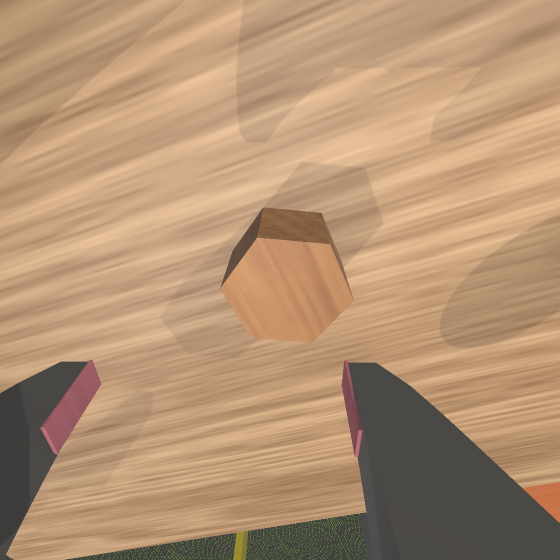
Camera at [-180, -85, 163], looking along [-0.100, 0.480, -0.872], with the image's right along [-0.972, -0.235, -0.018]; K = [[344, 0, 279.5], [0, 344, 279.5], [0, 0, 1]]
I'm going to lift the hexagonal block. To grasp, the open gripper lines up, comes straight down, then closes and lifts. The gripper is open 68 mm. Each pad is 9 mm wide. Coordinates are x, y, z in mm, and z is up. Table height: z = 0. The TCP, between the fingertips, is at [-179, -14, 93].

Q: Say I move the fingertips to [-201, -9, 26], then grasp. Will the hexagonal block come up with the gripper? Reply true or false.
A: true

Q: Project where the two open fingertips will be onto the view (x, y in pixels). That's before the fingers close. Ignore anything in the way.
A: [216, 285] and [365, 285]

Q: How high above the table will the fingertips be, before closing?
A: 26 mm
